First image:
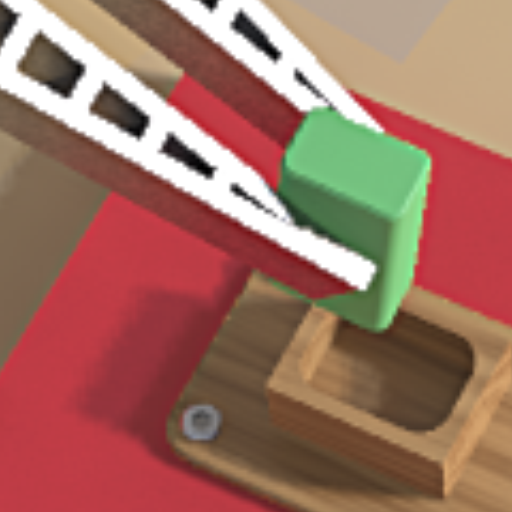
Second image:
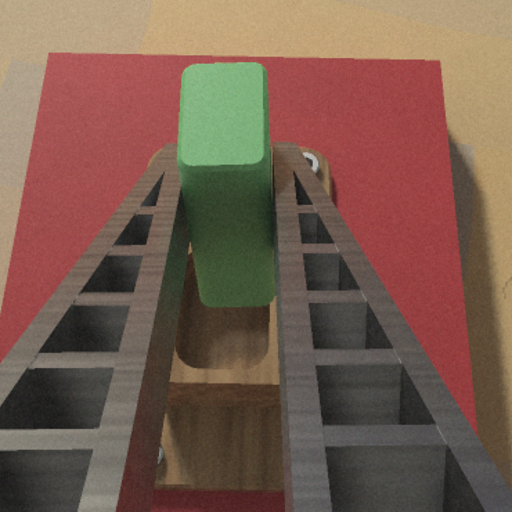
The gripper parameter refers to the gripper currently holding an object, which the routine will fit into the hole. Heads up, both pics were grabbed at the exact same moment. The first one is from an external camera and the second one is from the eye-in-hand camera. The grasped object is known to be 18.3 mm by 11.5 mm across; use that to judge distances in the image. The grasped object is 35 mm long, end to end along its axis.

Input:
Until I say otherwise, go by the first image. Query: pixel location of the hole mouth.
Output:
(388, 363)

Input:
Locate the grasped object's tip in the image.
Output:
(341, 277)

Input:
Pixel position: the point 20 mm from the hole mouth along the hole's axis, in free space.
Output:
(382, 301)

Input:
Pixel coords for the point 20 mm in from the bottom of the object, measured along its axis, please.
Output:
(349, 212)

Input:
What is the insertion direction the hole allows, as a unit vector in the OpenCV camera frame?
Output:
[-0.03, 0.53, 0.85]

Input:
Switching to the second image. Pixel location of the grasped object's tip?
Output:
(238, 256)

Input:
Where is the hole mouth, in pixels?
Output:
(223, 306)

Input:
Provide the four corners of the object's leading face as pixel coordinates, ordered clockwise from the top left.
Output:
(206, 211), (270, 209), (272, 304), (203, 306)

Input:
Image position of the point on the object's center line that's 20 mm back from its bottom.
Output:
(230, 181)

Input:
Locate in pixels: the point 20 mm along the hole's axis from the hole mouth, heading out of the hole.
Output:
(220, 258)

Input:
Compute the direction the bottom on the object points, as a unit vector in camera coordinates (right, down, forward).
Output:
[0.03, 0.65, 0.76]

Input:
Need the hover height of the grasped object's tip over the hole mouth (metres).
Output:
0.0297

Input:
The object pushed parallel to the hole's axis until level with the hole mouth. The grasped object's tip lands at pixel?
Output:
(241, 329)

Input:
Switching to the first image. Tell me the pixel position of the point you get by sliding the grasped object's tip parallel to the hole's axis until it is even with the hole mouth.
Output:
(351, 370)

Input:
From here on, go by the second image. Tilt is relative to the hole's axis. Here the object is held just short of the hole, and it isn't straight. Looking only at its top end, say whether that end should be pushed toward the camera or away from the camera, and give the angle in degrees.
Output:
Toward the camera, 5.8°

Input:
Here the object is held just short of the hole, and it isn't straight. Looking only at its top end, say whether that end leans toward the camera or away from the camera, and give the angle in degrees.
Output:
Away from the camera, 5.8°

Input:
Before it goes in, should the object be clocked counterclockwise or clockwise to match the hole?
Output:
clockwise

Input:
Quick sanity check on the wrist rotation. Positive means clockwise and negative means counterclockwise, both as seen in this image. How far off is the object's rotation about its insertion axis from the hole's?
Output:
-1.9°

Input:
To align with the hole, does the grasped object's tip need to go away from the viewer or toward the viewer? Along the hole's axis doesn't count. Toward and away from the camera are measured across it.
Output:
Away

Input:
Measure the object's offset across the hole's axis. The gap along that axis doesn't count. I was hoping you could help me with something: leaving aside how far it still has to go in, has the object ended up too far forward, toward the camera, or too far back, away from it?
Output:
forward

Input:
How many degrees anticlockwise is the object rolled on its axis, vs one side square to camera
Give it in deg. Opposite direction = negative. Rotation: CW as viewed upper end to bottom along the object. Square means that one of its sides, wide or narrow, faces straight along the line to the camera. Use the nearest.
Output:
-5.5

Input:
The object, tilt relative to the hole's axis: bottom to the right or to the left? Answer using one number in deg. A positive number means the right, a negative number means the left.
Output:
+1.7

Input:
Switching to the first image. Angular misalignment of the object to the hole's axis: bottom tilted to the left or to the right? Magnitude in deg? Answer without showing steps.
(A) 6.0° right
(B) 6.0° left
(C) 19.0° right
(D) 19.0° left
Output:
B

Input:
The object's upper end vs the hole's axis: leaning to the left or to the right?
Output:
Right
